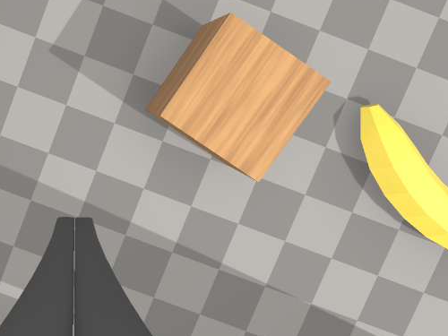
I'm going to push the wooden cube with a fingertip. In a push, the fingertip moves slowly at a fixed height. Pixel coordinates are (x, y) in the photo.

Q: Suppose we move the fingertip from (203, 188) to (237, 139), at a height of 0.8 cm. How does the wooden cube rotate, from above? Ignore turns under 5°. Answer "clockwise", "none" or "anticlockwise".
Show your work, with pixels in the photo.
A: In the photo, it goes mostly up.
The center of mass is at (228, 97). Projected to the push's height, it's at (217, 96).
The push's line passes right of the center of mass.
Pushing up, right of the center of mass, turns it counterclockwise.
Answer: anticlockwise
